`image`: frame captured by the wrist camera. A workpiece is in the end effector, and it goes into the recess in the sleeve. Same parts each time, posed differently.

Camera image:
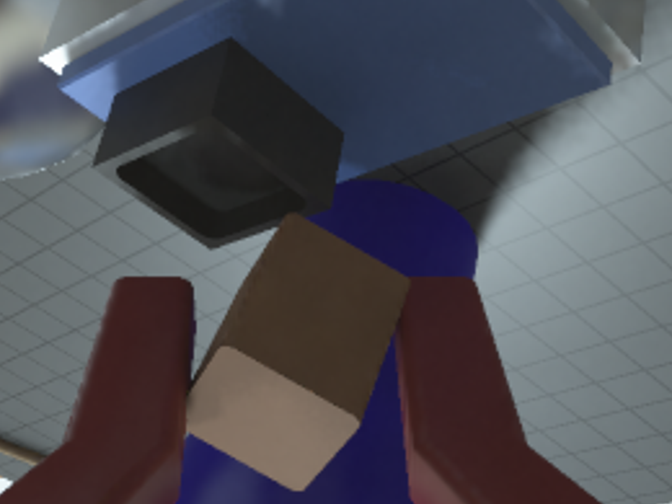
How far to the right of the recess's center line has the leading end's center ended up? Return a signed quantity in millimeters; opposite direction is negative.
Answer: 16.2
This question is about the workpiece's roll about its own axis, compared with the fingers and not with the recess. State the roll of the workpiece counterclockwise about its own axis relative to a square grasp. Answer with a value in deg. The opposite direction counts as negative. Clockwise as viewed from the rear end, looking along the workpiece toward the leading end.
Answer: -24.5
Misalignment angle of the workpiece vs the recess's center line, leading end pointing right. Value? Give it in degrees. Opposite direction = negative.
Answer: 10.9
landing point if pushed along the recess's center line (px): (336, 205)
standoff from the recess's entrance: 11.9 mm

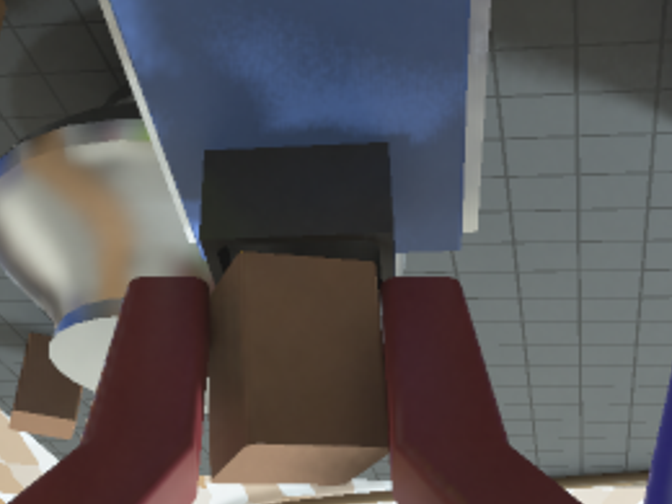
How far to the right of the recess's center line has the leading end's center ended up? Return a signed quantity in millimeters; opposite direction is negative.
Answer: -1.9
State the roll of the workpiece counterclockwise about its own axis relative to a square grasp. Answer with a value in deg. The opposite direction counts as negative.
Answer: -17.9
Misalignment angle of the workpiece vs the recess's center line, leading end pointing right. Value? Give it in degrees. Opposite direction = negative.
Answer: -4.2
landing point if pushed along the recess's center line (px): (288, 275)
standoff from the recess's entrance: 1.2 mm

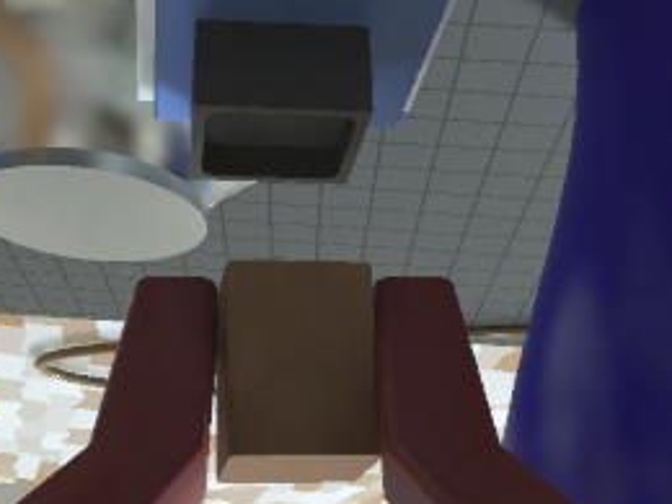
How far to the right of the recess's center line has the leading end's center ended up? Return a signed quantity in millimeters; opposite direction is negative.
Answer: 1.6
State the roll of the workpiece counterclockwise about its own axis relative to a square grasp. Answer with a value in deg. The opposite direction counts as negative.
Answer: -8.7
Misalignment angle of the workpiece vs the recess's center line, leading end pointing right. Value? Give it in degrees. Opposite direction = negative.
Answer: -1.1
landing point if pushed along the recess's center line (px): (288, 130)
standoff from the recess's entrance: 20.9 mm

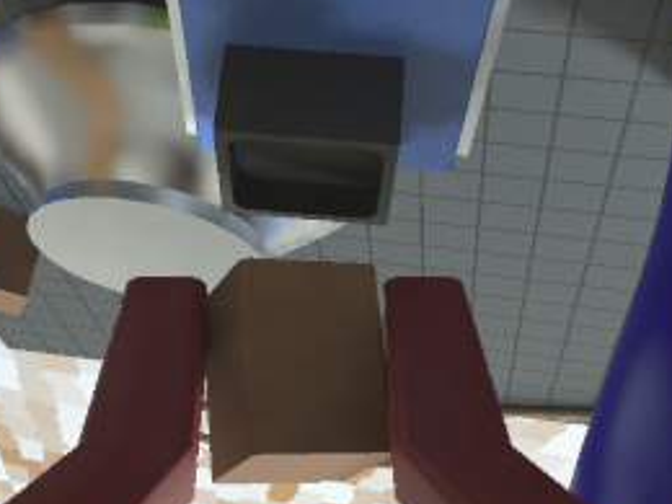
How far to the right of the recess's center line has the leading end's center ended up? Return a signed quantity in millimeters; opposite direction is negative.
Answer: -1.0
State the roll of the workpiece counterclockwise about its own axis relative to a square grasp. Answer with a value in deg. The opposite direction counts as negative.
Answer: -20.0
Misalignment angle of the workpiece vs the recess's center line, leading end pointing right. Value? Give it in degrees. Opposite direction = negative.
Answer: -10.0
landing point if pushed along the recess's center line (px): (297, 180)
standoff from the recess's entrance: 14.3 mm

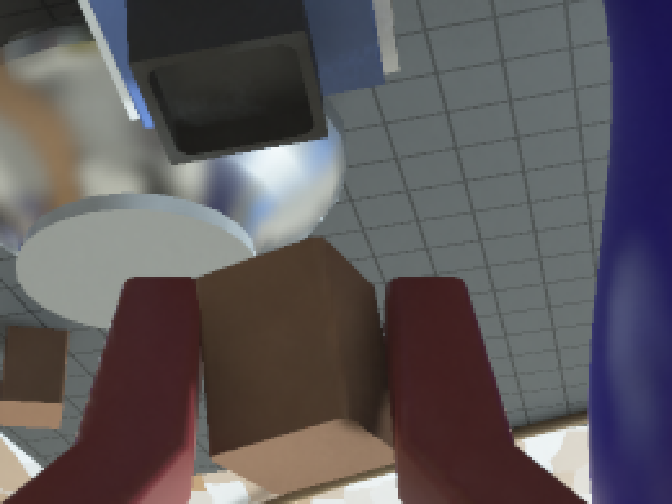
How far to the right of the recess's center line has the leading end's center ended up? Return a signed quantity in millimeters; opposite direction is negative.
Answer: 4.2
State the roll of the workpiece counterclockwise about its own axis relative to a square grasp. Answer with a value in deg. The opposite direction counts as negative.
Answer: 26.5
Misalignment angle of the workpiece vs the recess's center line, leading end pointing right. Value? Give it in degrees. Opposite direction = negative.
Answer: -0.5
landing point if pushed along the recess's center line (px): (267, 119)
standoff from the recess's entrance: 25.6 mm

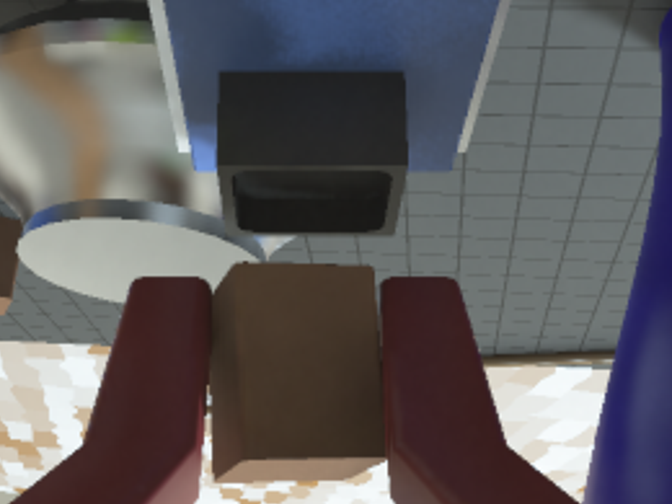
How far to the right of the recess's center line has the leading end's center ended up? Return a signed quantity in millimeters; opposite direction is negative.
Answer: -2.9
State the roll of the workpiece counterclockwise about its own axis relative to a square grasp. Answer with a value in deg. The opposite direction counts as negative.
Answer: -15.4
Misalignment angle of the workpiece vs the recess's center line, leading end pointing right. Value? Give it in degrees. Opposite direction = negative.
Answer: -3.3
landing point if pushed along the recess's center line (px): (287, 206)
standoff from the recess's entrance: 10.4 mm

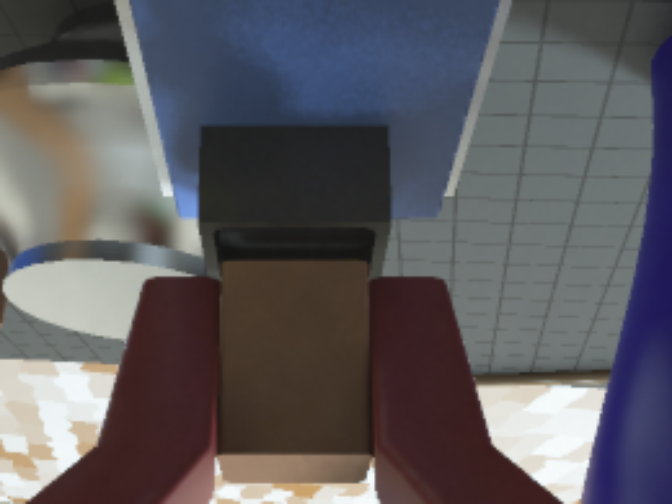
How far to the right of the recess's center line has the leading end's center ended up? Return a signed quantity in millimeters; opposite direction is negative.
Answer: 0.0
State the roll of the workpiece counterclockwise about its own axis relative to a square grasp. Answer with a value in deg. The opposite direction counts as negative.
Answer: 0.0
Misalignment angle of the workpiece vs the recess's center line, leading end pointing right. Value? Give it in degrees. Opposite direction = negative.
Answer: 0.0
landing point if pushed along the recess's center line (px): (294, 256)
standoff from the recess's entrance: 3.6 mm

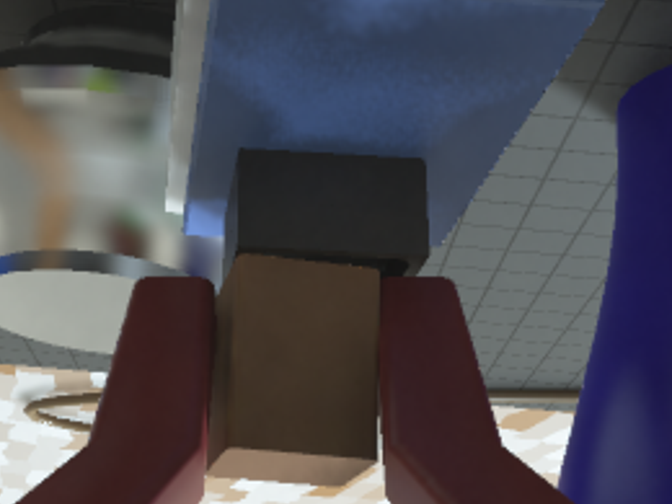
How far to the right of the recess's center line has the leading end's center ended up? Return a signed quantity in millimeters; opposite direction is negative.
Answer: -3.0
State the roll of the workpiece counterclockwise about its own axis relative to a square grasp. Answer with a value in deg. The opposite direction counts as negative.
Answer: -12.9
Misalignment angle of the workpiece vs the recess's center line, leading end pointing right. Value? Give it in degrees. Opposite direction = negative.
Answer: 2.2
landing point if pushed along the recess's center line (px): (295, 280)
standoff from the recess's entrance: 0.5 mm
